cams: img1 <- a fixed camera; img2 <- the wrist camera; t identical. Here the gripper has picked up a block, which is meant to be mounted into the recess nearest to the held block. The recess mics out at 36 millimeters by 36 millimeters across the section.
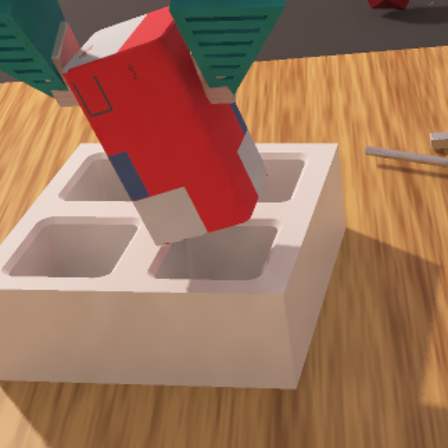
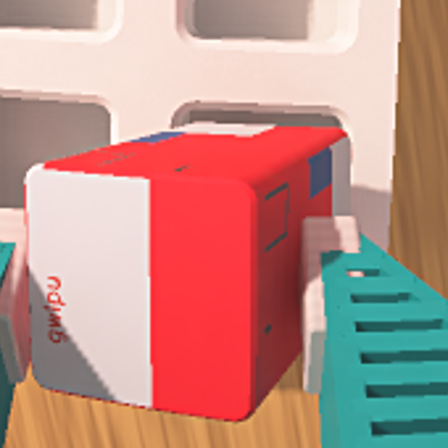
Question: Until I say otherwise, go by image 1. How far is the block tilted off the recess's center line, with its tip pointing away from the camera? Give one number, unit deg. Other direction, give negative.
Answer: -6
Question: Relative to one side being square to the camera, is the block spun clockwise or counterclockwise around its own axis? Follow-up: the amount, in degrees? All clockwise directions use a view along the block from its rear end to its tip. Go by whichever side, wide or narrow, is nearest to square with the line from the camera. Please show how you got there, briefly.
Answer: Across its tip, its midline runs from (169, 222) to (259, 195)
Square to the camera, that would run from (168, 231) to (259, 187)
So it's rolled about 25° clockwise
So: Clockwise, 25°
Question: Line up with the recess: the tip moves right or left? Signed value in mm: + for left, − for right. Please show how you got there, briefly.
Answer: Tip at (214, 209), recess at (217, 247)
Gap along the axis ≈ 15.3 mm
Pushed straight in, it lands at (220, 248)
Its miss has a component of 3.3 px right
Scale that way ≈ 2.96 px/mm
Offset = 3.3 / 2.96 = 1.1 mm
So: 1.1
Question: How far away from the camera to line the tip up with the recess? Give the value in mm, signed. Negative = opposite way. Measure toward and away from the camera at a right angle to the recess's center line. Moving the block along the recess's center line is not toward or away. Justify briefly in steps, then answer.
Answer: Tip at (214, 209), recess at (217, 247)
Gap along the axis ≈ 15.3 mm
Pushed straight in, it lands at (220, 248)
Its miss has a component of 1.2 px toward the camera
Scale that way ≈ 1.49 px/mm
Offset = 1.2 / 1.49 = 0.8 mm
So: 0.8
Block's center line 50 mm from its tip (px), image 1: (146, 76)
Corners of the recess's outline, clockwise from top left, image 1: (180, 220), (279, 221), (256, 277), (150, 275)
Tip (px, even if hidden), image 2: (266, 209)
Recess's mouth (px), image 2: (259, 193)
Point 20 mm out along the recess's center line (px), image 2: (259, 212)
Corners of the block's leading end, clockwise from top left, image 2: (188, 124), (348, 131), (345, 294), (188, 280)
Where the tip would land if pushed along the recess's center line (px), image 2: (265, 195)
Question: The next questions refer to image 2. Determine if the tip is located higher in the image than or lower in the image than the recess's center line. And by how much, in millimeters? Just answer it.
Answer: Lower, 0.4 mm
